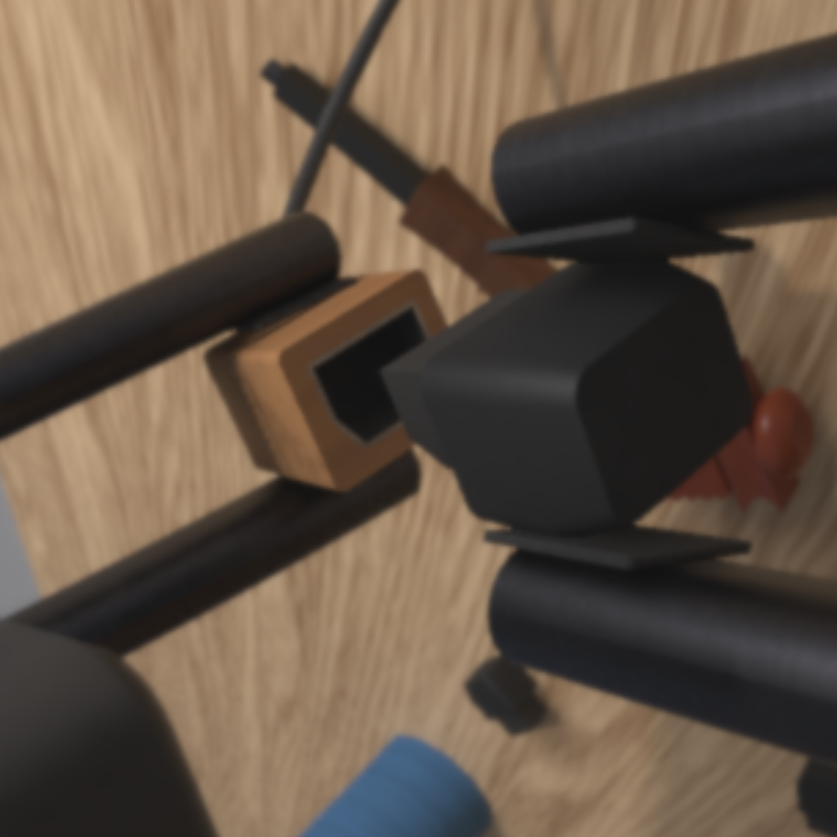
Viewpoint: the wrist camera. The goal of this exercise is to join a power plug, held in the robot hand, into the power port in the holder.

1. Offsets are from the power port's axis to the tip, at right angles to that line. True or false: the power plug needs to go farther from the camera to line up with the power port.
True

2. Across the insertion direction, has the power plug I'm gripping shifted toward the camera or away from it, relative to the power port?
It has shifted toward the camera.

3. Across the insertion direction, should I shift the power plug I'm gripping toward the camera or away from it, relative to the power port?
I should shift it away from the camera.
